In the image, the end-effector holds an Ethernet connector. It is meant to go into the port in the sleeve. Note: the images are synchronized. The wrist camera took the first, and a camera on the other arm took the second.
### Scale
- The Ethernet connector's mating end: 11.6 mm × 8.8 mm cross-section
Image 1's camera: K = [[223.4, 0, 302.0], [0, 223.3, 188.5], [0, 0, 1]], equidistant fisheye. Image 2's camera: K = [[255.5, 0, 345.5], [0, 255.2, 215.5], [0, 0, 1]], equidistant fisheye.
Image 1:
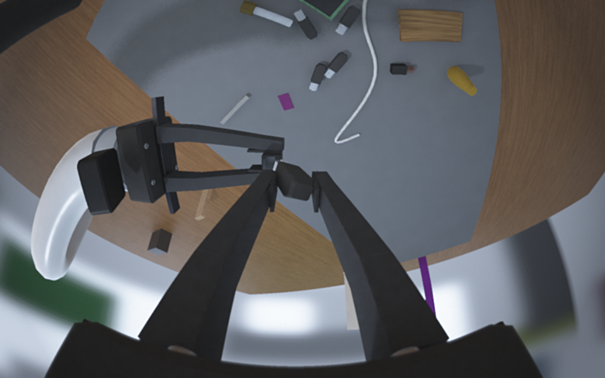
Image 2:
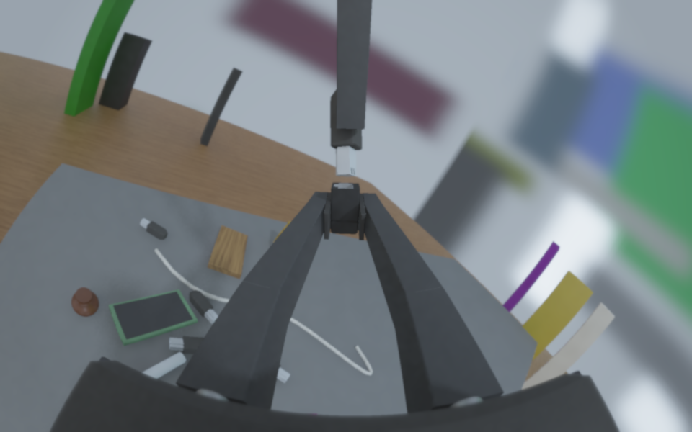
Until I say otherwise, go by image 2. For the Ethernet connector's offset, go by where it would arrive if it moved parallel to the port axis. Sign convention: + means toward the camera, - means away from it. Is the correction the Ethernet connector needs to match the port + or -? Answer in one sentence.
The correction is +.
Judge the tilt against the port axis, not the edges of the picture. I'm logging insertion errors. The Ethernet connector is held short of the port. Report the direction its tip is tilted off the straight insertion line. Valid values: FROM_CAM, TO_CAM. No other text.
TO_CAM
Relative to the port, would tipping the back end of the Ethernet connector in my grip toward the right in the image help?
Yes
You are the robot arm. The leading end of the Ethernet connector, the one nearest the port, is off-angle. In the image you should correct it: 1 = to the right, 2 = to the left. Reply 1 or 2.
2
